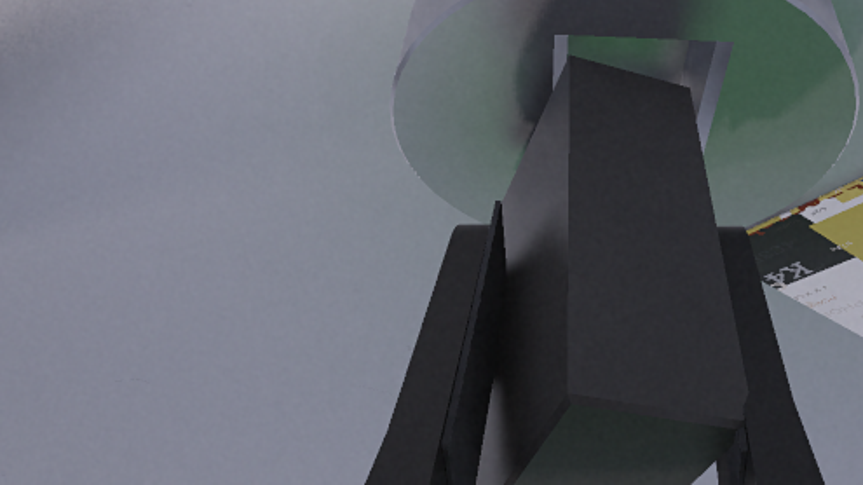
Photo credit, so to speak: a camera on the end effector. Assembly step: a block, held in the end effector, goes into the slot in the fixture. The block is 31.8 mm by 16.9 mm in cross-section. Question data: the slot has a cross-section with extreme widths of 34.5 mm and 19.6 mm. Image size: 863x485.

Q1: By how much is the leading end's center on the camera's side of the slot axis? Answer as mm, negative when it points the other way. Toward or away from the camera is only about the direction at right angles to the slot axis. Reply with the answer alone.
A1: 0.4

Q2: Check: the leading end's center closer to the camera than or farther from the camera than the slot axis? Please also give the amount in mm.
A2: Closer, 0.4 mm

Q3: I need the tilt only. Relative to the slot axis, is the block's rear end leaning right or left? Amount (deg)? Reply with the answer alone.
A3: Right, 1.5 deg

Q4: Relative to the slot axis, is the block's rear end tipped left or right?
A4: Right

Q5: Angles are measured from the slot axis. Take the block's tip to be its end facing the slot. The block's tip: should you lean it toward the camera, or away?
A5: toward

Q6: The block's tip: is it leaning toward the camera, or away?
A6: away

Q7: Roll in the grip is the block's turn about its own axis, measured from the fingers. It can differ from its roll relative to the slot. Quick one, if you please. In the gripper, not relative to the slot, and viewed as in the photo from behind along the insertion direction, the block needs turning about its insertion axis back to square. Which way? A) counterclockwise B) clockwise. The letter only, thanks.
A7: A

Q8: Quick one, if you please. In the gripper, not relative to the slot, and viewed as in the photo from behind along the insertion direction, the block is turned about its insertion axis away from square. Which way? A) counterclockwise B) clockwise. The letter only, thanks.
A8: B

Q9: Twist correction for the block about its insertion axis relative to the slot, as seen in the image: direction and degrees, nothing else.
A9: counterclockwise 17.3°

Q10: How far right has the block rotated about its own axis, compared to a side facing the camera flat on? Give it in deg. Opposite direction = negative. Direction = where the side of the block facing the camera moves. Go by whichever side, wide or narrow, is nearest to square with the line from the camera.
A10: 21.3
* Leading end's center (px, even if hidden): [588, 149]
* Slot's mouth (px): [630, 129]
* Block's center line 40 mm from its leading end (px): [595, 453]
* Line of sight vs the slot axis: 52.6 deg
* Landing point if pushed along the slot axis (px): [588, 128]
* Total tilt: 7.4 deg
